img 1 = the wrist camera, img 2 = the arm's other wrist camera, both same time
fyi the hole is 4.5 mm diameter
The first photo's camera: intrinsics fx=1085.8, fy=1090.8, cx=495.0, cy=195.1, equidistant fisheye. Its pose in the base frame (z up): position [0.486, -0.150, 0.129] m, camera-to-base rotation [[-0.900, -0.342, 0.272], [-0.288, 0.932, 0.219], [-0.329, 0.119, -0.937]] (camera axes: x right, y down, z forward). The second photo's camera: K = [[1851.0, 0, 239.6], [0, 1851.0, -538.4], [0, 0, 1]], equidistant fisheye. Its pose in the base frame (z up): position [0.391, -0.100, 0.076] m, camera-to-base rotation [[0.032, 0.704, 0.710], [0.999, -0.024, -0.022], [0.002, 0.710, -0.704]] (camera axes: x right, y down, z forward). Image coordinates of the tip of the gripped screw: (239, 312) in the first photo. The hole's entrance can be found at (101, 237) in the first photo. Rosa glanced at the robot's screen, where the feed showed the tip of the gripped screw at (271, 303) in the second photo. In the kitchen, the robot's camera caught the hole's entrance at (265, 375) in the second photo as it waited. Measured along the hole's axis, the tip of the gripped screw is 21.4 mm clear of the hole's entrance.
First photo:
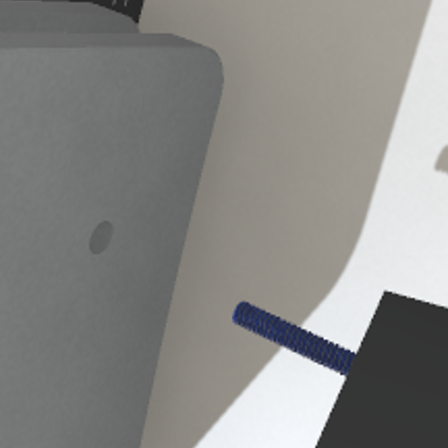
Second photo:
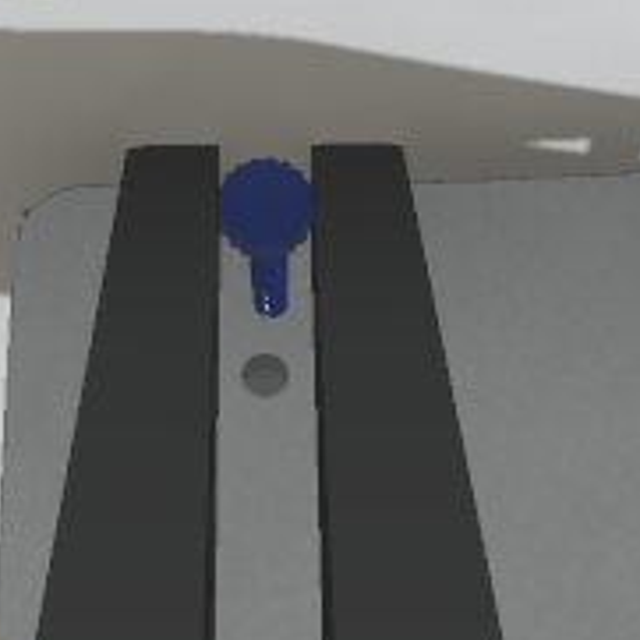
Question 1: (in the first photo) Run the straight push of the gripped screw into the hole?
Yes. It's lined up and straight, so slide it straight in.
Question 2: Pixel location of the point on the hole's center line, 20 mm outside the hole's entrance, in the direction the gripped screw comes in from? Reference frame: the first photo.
(229, 302)
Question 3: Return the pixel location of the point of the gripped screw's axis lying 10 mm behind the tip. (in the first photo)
(311, 346)
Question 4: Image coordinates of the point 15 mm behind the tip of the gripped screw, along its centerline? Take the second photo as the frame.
(267, 243)
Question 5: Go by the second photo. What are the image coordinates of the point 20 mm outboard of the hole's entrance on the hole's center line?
(264, 309)
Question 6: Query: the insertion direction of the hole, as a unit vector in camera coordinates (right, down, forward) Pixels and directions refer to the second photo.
[0.01, 0.70, 0.71]
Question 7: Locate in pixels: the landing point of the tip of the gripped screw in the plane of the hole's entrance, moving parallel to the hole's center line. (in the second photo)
(271, 374)
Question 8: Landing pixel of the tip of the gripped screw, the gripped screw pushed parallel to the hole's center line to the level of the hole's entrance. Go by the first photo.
(100, 241)
